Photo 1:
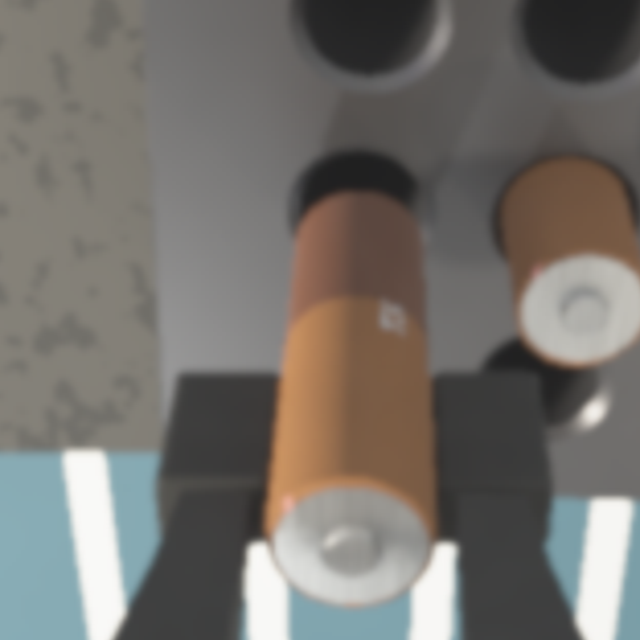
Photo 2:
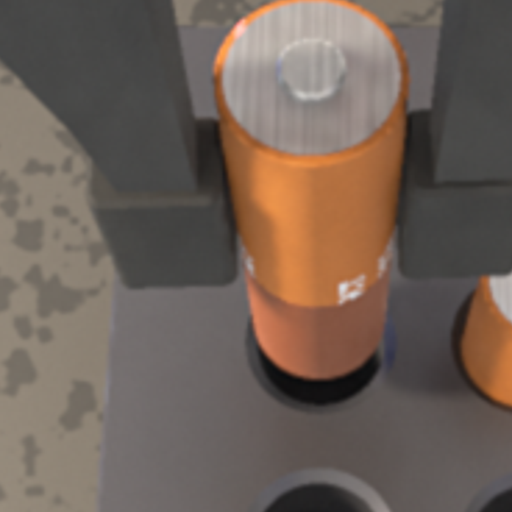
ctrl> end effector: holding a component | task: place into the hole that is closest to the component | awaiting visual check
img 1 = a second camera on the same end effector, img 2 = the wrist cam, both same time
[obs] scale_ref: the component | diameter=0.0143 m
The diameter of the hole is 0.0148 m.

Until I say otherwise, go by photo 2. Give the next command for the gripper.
It's lined up and straight, so push it straight in.
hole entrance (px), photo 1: [361, 213]
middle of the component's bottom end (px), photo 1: [359, 247]
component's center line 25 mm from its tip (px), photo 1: [356, 375]
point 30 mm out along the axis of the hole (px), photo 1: [357, 358]
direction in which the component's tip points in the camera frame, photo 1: [0.03, -0.58, 0.82]
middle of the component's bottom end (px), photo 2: [319, 317]
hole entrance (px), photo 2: [320, 340]
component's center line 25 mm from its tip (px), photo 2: [316, 220]
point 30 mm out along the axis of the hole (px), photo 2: [317, 233]
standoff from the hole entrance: 7.9 mm
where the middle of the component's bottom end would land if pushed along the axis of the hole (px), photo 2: [320, 341]
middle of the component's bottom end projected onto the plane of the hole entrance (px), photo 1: [360, 213]
